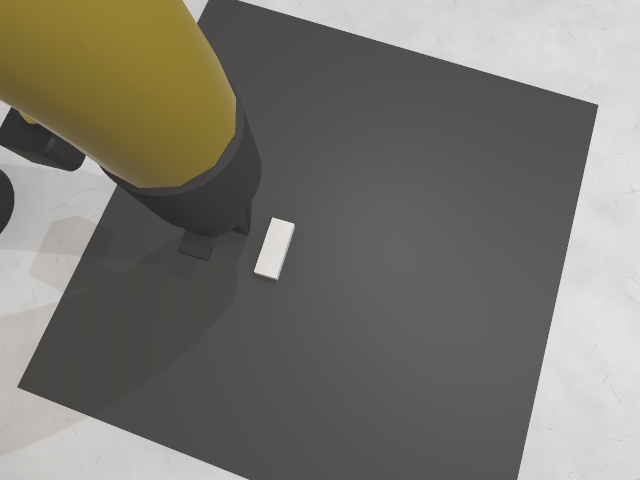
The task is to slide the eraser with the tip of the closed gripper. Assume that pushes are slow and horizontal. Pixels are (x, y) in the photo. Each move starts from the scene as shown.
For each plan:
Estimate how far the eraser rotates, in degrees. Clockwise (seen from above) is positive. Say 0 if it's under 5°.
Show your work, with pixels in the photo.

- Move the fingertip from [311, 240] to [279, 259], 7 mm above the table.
Center of mass: [274, 248]
Looking along the push, its line passes 10 mm left of the center of mass.
Pushing on the left turns it clockwise.
Answer: 15

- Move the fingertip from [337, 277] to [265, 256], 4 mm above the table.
Center of mass: [274, 248]
Looking along the push, its line passes 8 mm left of the center of mass.
Pushing on the left turns it clockwise.
Answer: 39

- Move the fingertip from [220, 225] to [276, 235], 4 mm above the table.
Center of mass: [274, 248]
Looking along the push, its line passes 12 mm left of the center of mass.
Pushing on the left turns it clockwise.
Answer: 25

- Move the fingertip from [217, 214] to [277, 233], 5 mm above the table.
Center of mass: [274, 248]
Looking along the push, its line passes 14 mm left of the center of mass.
Pushing on the left turns it clockwise.
Answer: 23

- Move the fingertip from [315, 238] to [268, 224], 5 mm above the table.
Center of mass: [274, 248]
Looking along the push, its line passes 19 mm right of the center of mass.
Pushing on the right turns it counterclockwise.
Answer: -46

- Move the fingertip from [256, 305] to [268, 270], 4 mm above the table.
Center of mass: [274, 248]
The line of the push goes through the center of mass.
That leaves almost no lever to turn it.
Answer: 0

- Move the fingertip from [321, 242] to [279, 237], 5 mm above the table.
Center of mass: [274, 248]
Looking along the push, its line passes 10 mm right of the center of mass.
Pushing on the right turns it counterclockwise.
Answer: -26

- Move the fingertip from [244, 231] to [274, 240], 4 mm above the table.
Center of mass: [274, 248]
Looking along the push, its line passes 7 mm left of the center of mass.
Pushing on the left turns it clockwise.
Answer: 21
